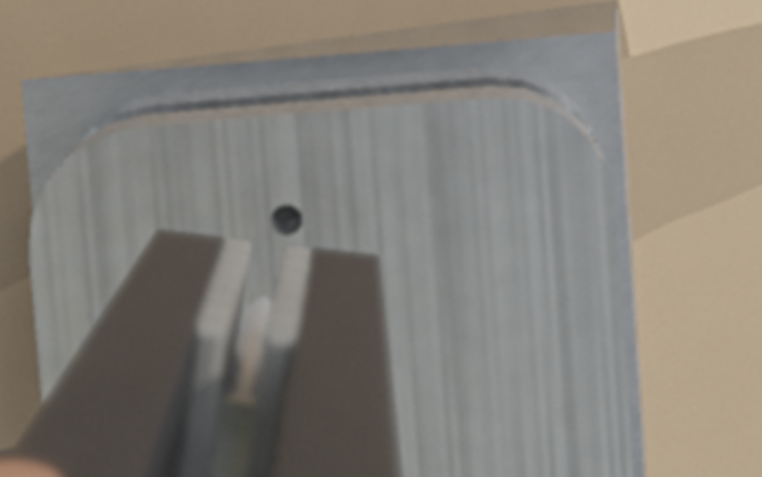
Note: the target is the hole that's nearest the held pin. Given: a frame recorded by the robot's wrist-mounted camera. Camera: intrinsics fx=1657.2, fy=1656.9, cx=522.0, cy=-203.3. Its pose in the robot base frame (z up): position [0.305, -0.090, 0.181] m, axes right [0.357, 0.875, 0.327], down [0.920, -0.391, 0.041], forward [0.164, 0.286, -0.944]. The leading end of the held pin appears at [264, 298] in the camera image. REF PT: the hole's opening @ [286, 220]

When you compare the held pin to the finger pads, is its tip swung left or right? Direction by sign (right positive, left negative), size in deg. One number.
-1
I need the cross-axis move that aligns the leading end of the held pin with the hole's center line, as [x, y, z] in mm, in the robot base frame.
[2.5, -1.2, -0.1]
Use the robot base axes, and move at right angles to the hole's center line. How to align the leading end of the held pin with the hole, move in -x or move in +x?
+x
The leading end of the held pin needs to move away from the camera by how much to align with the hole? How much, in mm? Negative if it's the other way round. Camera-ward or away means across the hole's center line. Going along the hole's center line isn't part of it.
+2.7
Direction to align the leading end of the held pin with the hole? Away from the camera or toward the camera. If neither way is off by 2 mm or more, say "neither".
Away
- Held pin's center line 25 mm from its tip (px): [236, 433]
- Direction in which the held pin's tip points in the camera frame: [-0.08, -0.06, 0.99]
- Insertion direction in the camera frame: [-0.07, -0.06, 1.00]
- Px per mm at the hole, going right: 10.0
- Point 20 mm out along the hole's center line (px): [270, 291]
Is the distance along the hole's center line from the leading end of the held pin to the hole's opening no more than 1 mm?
No
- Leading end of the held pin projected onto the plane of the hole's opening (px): [288, 192]
